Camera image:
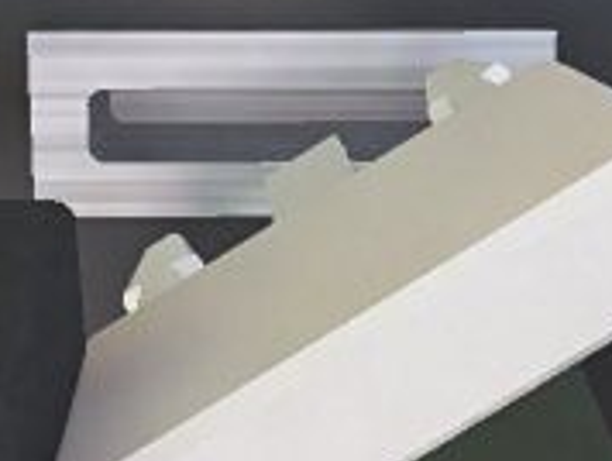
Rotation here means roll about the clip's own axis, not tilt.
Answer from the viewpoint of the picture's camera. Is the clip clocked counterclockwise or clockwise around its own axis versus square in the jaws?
counterclockwise
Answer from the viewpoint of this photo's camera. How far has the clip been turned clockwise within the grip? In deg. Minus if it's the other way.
-31.9
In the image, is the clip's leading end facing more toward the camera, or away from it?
away
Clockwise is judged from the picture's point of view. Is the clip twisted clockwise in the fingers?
no
